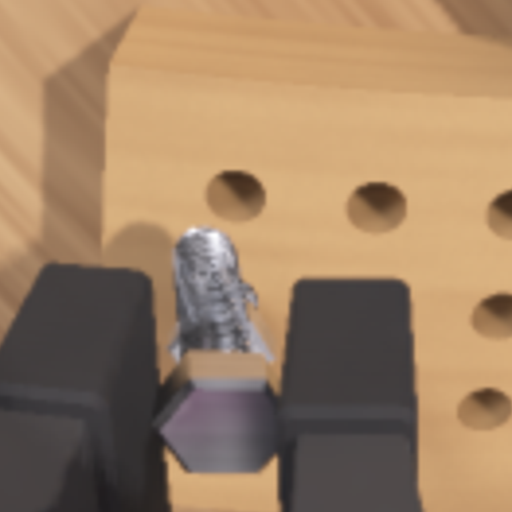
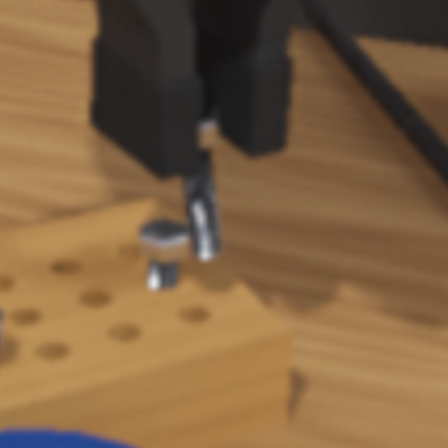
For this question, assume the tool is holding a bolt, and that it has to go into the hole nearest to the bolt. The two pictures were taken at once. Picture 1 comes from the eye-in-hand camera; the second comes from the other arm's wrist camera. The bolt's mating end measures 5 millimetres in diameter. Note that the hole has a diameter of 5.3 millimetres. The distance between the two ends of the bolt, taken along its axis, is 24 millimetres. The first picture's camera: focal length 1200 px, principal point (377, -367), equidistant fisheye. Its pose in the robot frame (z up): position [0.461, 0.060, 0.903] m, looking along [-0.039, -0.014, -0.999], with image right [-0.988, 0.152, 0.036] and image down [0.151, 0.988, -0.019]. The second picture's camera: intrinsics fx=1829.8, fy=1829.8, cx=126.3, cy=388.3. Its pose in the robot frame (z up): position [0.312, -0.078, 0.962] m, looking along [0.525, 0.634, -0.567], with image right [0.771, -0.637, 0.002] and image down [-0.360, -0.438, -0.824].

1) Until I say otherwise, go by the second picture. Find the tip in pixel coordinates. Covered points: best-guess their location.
(206, 249)
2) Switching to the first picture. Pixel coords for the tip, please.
(204, 252)
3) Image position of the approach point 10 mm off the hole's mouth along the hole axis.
(226, 249)
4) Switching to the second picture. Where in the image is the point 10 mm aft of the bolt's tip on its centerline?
(199, 195)
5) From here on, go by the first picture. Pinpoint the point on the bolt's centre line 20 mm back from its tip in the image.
(221, 395)
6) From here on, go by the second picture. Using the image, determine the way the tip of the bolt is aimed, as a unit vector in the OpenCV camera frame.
[0.12, 0.77, 0.62]
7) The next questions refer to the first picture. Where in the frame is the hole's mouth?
(235, 196)
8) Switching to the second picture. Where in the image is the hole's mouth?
(194, 314)
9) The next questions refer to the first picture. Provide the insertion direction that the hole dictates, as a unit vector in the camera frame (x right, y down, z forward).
[-0.04, 0.02, 1.00]
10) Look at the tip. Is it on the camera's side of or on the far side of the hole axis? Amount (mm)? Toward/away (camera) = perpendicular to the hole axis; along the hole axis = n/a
camera's side, 0.3 mm
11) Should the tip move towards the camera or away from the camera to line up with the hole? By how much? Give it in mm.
away, 0.3 mm
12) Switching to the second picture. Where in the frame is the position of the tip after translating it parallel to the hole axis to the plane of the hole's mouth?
(204, 313)
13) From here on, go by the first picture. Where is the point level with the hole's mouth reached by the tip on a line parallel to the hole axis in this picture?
(217, 190)
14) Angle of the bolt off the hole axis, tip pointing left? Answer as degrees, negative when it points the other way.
8.2
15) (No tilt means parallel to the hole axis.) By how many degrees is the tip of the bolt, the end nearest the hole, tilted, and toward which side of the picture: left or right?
8.2° to the left
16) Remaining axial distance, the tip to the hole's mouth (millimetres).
11.7 mm
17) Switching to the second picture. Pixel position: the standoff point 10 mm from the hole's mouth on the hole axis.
(195, 260)
